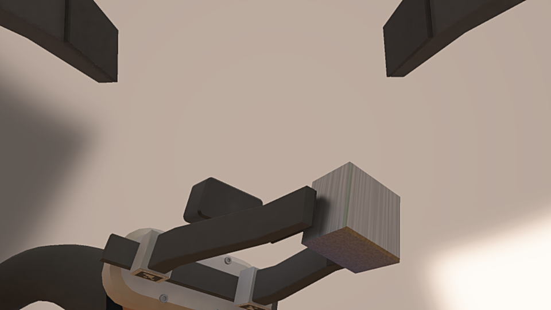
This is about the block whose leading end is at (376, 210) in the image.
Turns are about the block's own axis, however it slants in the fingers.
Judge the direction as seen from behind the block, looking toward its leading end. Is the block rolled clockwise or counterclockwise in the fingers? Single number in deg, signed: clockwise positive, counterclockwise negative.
-5.6

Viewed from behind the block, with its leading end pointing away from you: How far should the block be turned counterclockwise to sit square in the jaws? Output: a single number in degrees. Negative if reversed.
-5.6
